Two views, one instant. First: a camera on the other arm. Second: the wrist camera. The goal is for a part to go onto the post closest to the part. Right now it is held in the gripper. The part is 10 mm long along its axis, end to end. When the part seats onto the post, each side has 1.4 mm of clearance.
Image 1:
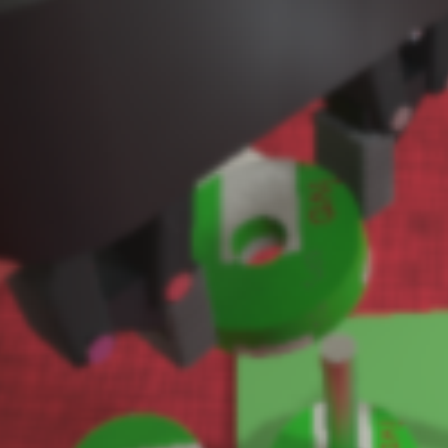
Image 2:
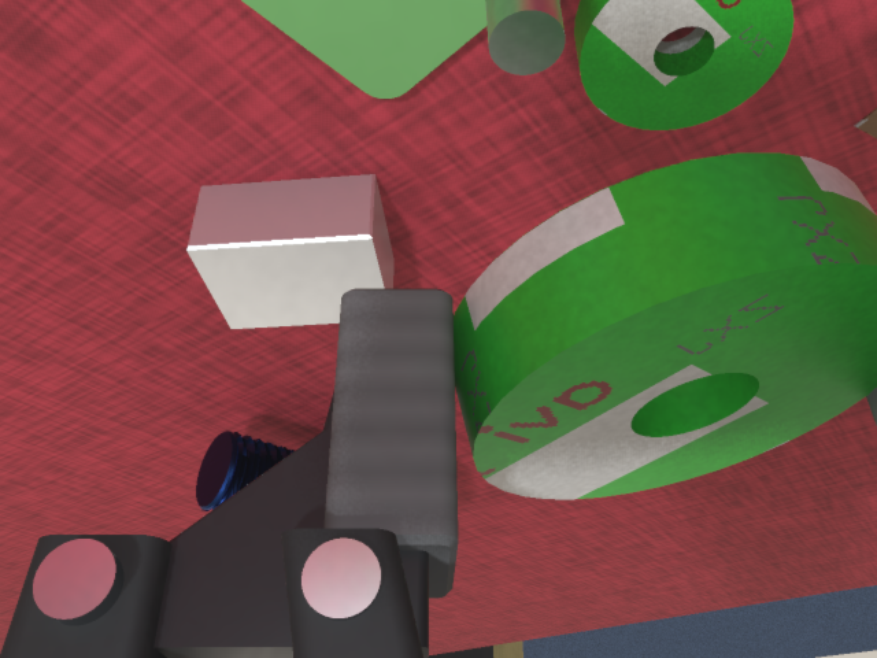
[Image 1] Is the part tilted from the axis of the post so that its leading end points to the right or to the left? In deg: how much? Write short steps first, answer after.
Leading end at (271, 270)
10 mm back along its center line: (258, 239)
If it were straight, that would be at (266, 232)
The difference has a component of 8.6 px to the left
At about 5.77 px/mm, that's 8.6 / 5.77 = 1.5 mm
Its tail end leans asin(1.5 / 10) = 9° that way, so its leading end points to the right
=> right, 9°
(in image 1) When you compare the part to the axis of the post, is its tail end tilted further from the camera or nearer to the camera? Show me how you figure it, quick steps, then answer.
Leading end at (271, 270)
10 mm back along its center line: (258, 239)
If it were straight, that would be at (266, 232)
The difference has a component of 5.4 px nearer to the camera
At about 4.15 px/mm, that's 5.4 / 4.15 = 1.3 mm
Its tail end leans asin(1.3 / 10) = 7° that way, so its leading end points further from the camera
=> nearer
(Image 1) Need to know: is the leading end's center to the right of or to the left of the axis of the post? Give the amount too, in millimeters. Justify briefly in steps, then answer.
Leading end at (271, 270), post at (338, 347)
Gap along the axis ≈ 26.5 mm
Pushed straight on, it lands at (282, 358)
Its miss has a component of 56.9 px to the left
Scale that way ≈ 4.96 px/mm
Offset = 56.9 / 4.96 = 11.5 mm
=> left, 11.5 mm
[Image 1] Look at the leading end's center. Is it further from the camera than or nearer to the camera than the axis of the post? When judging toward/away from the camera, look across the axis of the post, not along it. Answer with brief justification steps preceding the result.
Image 1: leading end at (271, 270), post at (338, 347)
Image 2: leading end at (650, 305), post at (526, 43)
Let g be the gap along the axis, d the offset away from image 1's camera, and s the offset to the right in image 1
s ≈ -11.5 mm
In image 1 it looks 14.4 mm out along the axis: 0.61 g + 0.79 d + 0.04 s = 14.4
In image 2 it looks 7.9 mm across the axis (right is positive): -0.81 d - 0.58 s = 7.9
Solving: g = 26.3 mm, d = -1.5 mm
=> nearer
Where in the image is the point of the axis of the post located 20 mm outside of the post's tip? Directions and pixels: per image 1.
(335, 282)
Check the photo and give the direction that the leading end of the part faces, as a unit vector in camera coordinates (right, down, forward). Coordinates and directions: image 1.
[0.15, 0.43, 0.89]
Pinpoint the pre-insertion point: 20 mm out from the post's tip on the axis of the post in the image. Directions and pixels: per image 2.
(544, 195)
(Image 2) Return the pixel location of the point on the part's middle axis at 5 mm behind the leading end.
(671, 354)
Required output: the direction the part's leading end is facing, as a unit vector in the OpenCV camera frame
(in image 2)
[-0.20, -0.82, 0.54]
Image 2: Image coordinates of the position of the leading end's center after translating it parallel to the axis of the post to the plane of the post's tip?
(609, 98)
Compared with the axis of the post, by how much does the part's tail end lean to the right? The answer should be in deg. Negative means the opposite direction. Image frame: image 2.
11
